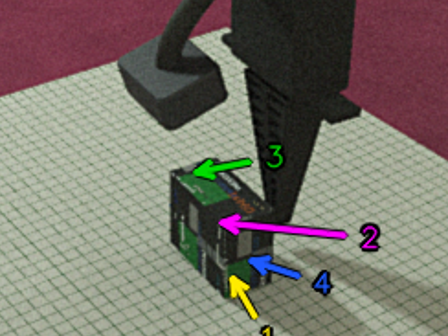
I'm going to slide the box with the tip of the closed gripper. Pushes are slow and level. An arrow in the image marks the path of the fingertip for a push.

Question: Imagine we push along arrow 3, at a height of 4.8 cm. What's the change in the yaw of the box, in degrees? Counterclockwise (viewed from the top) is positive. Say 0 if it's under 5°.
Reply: 25
